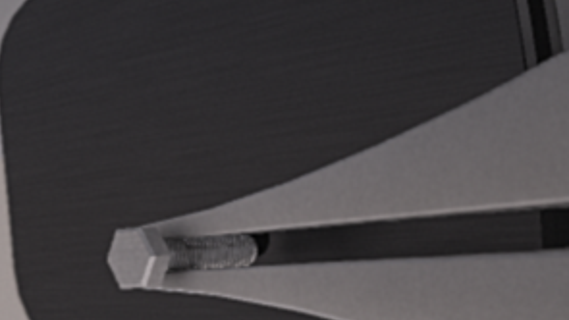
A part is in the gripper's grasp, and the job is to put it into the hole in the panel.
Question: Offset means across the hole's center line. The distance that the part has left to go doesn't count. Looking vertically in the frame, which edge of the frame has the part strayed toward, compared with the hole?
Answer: The bottom edge
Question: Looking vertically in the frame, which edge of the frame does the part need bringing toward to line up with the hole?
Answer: The top edge
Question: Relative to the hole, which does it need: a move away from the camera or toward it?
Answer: away
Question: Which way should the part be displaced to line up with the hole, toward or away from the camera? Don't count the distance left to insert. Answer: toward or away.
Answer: away
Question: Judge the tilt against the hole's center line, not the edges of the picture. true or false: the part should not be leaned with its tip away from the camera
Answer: false
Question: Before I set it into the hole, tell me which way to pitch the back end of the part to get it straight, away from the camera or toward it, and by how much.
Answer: Toward the camera by 2°
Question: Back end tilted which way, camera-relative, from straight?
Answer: Away from the camera.
